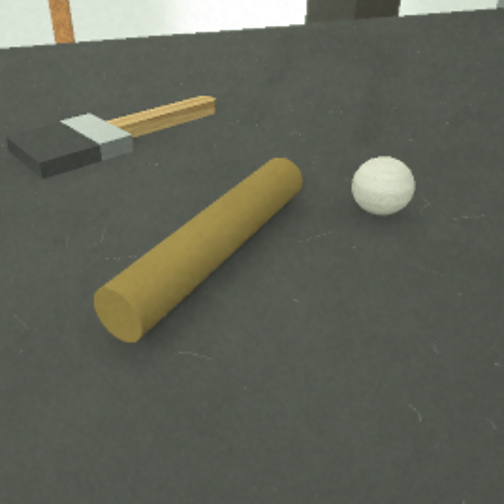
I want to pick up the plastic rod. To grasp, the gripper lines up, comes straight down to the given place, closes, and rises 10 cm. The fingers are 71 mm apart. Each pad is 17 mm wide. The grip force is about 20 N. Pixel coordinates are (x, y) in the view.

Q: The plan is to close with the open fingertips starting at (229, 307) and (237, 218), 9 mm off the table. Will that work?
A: No
